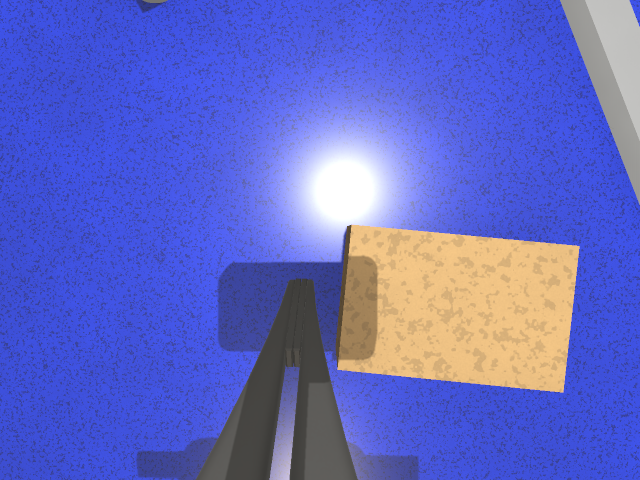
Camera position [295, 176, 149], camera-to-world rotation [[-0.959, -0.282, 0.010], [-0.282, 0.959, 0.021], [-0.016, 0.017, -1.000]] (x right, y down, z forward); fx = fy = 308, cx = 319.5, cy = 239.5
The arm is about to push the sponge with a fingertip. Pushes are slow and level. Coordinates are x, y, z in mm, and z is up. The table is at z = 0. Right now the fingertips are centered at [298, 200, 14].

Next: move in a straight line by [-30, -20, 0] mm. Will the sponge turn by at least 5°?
Yes.

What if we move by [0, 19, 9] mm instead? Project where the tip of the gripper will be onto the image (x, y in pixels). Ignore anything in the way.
[287, 333]

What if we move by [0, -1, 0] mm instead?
[302, 283]

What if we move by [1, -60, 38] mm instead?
[342, 123]

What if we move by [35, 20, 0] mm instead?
[212, 307]
